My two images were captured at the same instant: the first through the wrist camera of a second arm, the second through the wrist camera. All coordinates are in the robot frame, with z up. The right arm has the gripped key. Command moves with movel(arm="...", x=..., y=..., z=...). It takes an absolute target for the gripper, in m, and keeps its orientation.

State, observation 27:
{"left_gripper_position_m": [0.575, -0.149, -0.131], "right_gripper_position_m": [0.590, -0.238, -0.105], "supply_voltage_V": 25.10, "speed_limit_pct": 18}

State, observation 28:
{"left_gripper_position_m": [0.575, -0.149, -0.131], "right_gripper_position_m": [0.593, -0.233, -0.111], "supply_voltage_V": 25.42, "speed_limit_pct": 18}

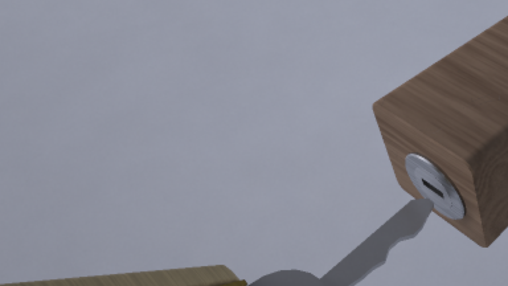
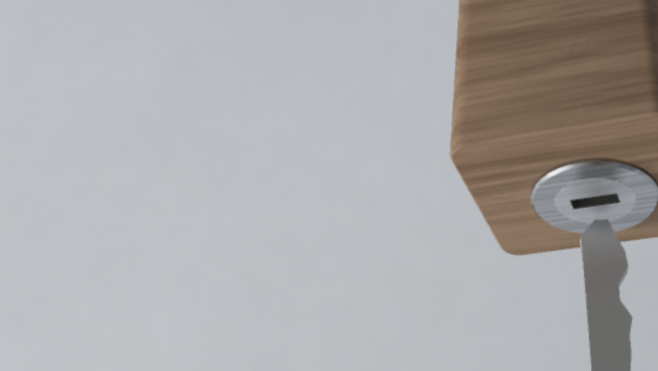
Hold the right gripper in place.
movel(arm="right", x=0.593, y=-0.233, z=-0.111)
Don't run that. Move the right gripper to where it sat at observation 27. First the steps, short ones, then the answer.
Now at [0.593, -0.233, -0.111]
Move by [-0.003, -0.005, 0.006]
x: 0.593 - 0.003 = 0.590
y: -0.233 - 0.005 = -0.238
z: -0.111 + 0.006 = -0.105
Final answer: movel(arm="right", x=0.590, y=-0.238, z=-0.105)
